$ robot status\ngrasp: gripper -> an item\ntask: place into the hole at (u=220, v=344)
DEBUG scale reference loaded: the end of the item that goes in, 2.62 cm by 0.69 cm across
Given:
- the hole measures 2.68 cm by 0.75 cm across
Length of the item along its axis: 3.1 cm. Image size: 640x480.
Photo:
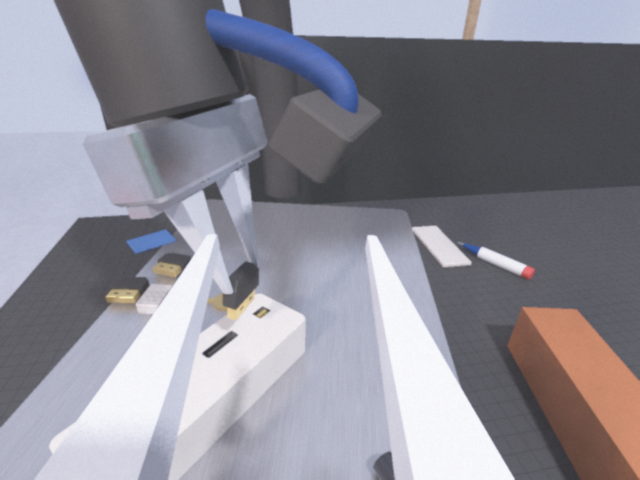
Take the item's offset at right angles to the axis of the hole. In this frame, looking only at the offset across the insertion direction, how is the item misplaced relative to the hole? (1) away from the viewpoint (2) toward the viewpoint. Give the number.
1
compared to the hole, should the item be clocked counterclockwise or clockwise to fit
clockwise
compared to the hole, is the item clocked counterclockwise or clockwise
counterclockwise
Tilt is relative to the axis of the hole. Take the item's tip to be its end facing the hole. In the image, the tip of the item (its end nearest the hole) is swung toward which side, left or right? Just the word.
left
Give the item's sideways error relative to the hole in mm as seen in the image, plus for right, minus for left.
+17.0 mm
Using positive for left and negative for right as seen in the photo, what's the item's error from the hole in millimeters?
-17.0 mm
